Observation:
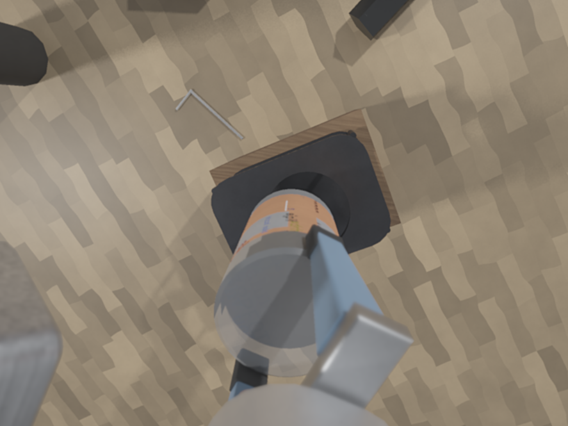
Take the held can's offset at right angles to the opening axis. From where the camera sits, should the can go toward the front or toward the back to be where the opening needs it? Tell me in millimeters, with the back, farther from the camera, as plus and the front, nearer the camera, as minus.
-7 mm

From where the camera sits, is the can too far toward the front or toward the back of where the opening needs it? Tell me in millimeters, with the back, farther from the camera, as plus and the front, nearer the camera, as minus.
+7 mm

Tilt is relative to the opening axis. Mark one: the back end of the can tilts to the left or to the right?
right

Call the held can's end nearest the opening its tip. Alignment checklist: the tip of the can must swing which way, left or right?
right

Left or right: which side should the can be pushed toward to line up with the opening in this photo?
right
